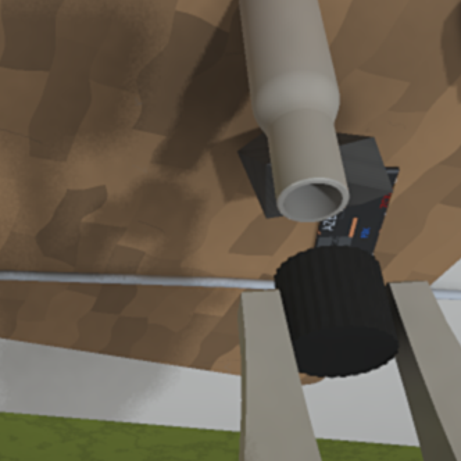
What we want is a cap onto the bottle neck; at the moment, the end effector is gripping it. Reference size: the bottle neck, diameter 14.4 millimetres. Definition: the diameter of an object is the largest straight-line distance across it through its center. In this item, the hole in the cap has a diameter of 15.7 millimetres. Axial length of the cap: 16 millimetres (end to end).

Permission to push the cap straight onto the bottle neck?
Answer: Yes. It's lined up and straight, so slide it straight on.
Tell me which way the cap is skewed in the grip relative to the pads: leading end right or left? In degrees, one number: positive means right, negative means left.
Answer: 5
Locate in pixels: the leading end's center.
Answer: (326, 275)
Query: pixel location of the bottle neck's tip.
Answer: (312, 201)
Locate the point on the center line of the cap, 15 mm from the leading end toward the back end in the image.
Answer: (339, 345)
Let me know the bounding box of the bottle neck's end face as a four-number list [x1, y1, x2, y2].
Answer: [277, 178, 349, 223]
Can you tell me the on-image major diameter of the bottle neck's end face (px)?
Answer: 73 px
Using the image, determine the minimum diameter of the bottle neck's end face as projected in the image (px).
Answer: 43 px
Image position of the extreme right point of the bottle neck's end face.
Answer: (349, 195)
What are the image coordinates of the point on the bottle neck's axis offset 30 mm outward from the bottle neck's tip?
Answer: (335, 331)
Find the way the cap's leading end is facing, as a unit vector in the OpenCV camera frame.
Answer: [0.04, -0.78, 0.62]
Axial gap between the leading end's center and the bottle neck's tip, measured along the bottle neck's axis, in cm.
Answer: 1.77 cm
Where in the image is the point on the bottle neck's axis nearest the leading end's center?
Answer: (325, 274)
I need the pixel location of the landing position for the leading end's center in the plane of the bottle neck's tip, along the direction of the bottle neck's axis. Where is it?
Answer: (313, 202)
